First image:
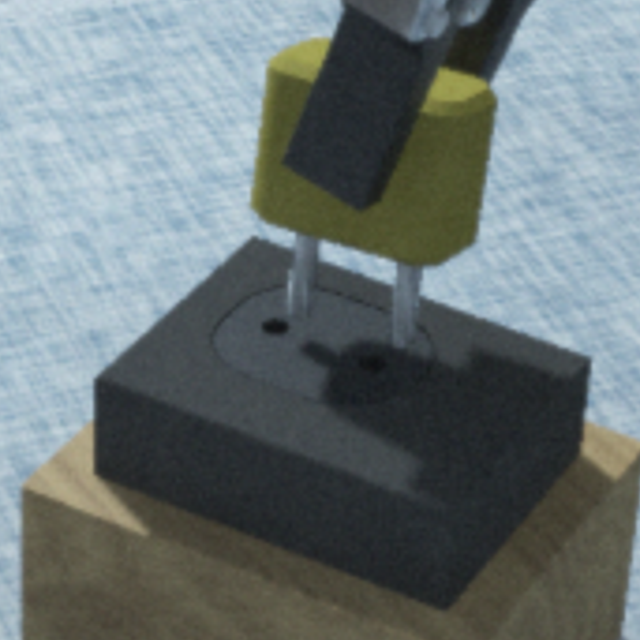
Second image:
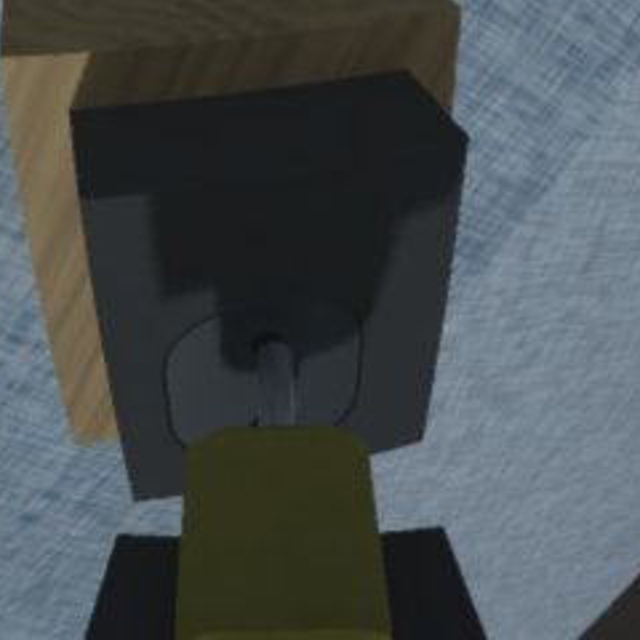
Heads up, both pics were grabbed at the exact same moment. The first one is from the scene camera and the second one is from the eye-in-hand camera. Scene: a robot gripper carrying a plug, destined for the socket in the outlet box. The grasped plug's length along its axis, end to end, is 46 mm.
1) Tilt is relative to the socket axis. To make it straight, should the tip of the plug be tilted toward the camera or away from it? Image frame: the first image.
The tip should be tilted 14° away from the camera.

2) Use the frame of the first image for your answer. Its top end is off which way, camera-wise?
Away from the camera.

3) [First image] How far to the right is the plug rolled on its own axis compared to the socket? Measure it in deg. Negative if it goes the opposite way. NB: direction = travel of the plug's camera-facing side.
2

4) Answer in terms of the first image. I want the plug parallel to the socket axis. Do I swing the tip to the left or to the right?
right

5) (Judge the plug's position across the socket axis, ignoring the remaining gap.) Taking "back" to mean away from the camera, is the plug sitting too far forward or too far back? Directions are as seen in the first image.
too far forward
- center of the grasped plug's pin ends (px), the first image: (348, 330)
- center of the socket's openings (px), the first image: (324, 345)
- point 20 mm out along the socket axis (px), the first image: (329, 248)
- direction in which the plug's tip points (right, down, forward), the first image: [-0.18, 0.93, 0.33]
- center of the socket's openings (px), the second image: (266, 385)
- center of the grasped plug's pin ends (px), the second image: (276, 390)
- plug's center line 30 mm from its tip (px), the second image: (282, 576)
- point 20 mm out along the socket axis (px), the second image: (307, 488)
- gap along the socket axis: 5.0 mm
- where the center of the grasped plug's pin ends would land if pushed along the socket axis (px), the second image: (266, 366)
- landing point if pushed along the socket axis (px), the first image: (346, 354)

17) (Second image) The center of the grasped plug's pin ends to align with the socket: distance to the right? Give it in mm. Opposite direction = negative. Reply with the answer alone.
-1.1

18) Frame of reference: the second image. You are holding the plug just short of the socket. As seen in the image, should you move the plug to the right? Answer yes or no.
No
